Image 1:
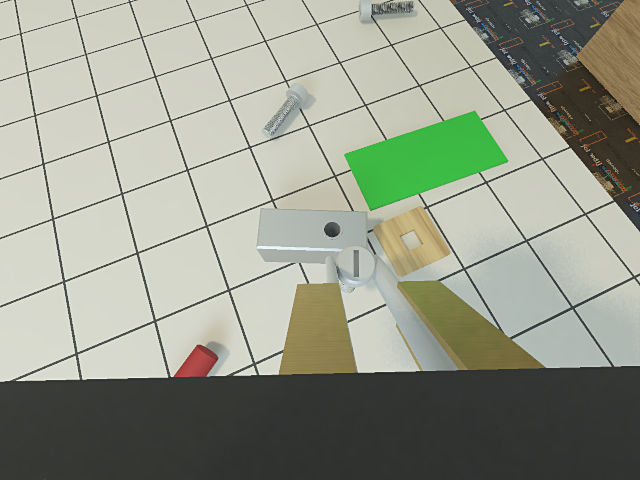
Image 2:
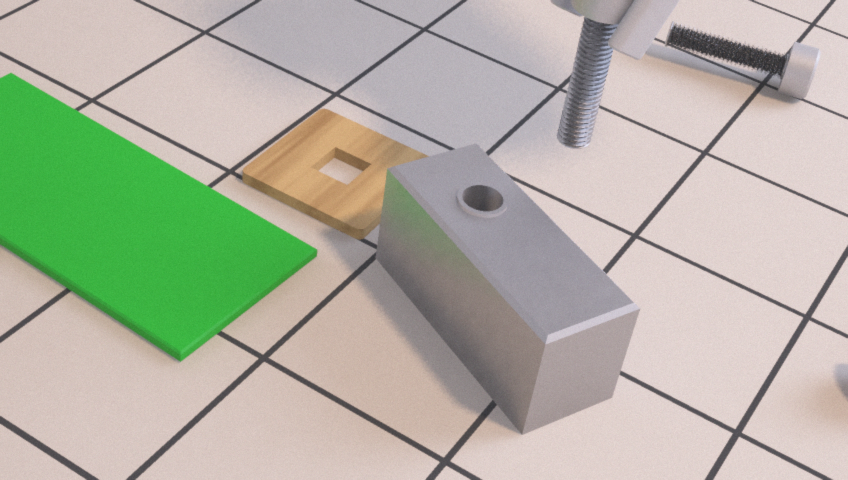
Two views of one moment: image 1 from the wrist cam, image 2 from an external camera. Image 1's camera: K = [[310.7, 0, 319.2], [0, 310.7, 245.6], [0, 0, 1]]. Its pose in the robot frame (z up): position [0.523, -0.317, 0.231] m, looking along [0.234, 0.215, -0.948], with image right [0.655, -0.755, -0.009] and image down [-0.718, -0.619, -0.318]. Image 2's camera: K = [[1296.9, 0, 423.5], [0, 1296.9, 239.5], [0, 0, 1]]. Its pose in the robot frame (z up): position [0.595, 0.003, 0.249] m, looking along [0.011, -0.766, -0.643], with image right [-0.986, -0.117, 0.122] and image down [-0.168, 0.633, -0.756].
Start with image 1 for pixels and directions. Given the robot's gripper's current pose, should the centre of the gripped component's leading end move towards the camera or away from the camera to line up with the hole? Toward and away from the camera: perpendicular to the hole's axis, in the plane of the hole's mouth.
away
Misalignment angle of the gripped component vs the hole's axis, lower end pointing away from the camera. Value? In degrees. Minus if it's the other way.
0.0
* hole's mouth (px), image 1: (332, 229)
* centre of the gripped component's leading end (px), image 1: (347, 285)
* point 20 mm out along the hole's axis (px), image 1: (333, 217)
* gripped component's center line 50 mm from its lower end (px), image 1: (355, 265)
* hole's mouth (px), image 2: (482, 198)
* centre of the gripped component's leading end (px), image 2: (573, 139)
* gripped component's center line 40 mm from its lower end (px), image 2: (602, 18)
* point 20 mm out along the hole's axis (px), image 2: (494, 137)
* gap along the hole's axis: 1 mm
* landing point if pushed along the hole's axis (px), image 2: (572, 143)
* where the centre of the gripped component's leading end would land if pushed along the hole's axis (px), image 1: (347, 286)
